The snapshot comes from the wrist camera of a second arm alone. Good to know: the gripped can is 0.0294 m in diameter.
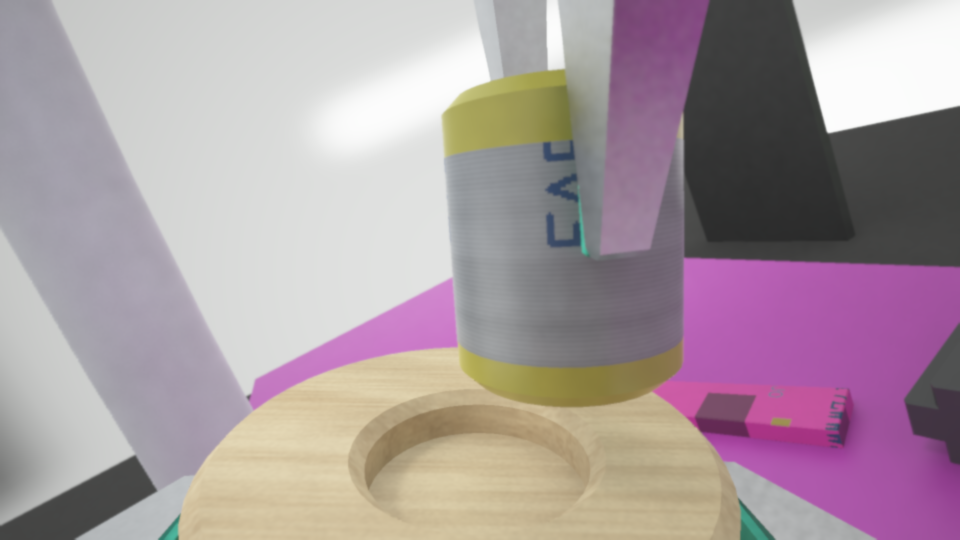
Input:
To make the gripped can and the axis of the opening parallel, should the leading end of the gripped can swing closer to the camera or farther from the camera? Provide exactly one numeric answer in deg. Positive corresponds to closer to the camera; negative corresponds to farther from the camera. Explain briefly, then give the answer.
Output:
If it were straight, the gripped can would be seen about 68° from end-on
It's seen about 70° from end-on
Its tail end leans 70 - 68 = 2° farther from the camera, so its leading end points closer to the camera
Answer: -2
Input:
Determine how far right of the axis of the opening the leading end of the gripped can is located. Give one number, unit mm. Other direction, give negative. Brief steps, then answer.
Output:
Leading end at [567, 367], opening at [477, 443]
Gap along the axis ≈ 11.5 mm
Pushed straight in, it lands at [564, 443]
Its miss has a component of 87.4 px right
Scale that way ≈ 7.09 px/mm
Offset = 87.4 / 7.09 = 12.3 mm
Answer: 12.3
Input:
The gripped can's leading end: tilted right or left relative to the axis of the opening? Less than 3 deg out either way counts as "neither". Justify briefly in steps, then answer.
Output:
Leading end at [567, 367]
30 mm back along its center line: [558, 142]
If it were straight, that would be at [575, 141]
The difference has a component of 15.8 px left
At about 8.02 px/mm, that's 15.8 / 8.02 = 2.0 mm
Its tail end leans asin(2.0 / 30) = 4° that way, so its leading end points right
Answer: right
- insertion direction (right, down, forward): [0.00, 0.98, 0.20]
